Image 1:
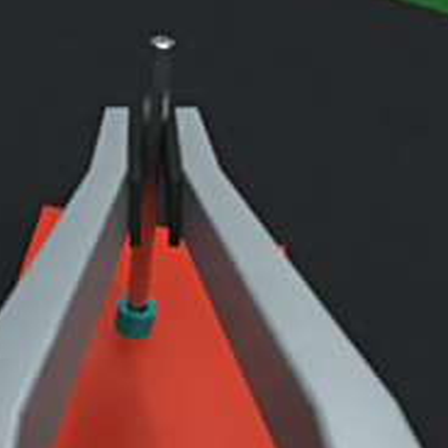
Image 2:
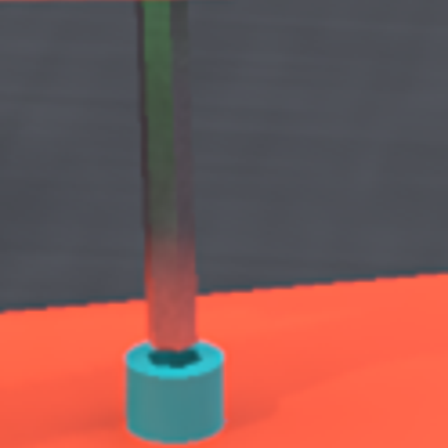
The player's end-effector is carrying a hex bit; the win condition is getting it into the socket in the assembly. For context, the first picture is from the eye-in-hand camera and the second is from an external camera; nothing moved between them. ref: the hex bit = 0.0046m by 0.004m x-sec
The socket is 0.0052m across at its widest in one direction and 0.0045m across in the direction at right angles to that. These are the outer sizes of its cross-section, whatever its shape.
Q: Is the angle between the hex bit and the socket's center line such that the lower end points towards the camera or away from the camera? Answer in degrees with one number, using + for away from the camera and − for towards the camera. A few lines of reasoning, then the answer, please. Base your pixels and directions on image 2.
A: Lower end at (172, 344)
20 mm back along its center line: (166, 131)
If it were straight, that would be at (169, 137)
The difference has a component of 5.8 px away from the camera
At about 4.08 px/mm, that's 5.8 / 4.08 = 1.4 mm
Its rear end leans asin(1.4 / 20) = 4° that way, so its lower end points towards the camera
Answer: -4
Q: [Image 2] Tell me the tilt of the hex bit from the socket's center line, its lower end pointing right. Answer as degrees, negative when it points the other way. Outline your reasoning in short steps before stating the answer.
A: Lower end at (172, 344)
20 mm back along its center line: (166, 131)
If it were straight, that would be at (169, 137)
The difference has a component of 3.9 px left
At about 11.41 px/mm, that's 3.9 / 11.41 = 0.3 mm
Its rear end leans asin(0.3 / 20) = 1° that way, so its lower end points right
Answer: 1
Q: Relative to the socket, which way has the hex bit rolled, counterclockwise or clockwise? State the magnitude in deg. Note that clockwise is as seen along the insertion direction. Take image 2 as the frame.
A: Unclear from this view: somewhere between 13 deg clockwise and 15 deg counterclockwise. I'd look again from closer, or from another side.
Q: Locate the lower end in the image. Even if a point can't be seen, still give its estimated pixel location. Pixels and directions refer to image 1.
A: (137, 301)
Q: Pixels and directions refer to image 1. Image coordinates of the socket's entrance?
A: (137, 305)
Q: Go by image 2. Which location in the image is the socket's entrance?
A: (174, 357)
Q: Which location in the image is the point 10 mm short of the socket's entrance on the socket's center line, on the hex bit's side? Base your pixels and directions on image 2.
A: (173, 254)
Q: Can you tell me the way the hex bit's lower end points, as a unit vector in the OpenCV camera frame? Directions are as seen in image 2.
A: [-0.02, 0.94, 0.35]
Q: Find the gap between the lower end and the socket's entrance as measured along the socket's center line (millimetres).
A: 1.2 mm
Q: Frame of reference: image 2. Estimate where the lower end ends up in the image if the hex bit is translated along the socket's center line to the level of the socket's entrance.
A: (172, 356)
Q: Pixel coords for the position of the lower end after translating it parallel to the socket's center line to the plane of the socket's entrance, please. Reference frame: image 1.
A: (136, 305)
